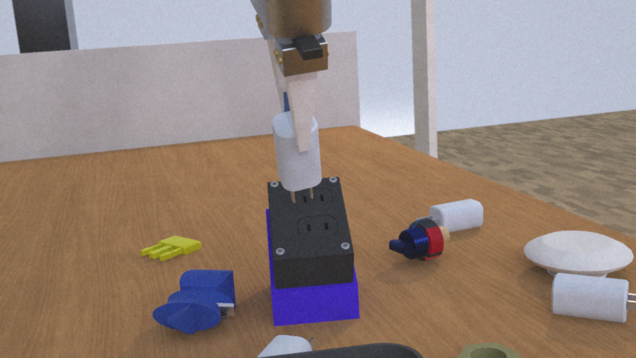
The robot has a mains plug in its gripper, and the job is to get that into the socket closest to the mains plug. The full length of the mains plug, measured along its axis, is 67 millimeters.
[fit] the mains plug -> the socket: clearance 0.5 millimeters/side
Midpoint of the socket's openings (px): x=317, y=226
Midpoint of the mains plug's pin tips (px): x=302, y=198
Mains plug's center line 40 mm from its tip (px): x=297, y=154
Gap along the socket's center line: 29 mm
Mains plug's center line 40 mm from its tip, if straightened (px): x=300, y=152
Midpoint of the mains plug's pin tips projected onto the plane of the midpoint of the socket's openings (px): x=303, y=228

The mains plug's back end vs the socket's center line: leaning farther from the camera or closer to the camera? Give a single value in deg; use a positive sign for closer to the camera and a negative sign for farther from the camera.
2

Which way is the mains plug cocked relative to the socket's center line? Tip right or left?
Right

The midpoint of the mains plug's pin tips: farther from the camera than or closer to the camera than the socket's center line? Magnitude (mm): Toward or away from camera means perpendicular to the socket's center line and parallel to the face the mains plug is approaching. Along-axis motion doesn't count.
Closer, 1 mm

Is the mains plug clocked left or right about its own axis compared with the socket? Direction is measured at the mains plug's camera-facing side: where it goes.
Right

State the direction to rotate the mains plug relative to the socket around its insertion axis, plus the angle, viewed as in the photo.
clockwise, 11°

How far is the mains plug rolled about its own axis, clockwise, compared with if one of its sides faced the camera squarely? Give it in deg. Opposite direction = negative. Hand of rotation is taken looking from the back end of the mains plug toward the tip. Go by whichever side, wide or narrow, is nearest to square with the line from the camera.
-12
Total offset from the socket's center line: 10 mm
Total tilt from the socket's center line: 3°
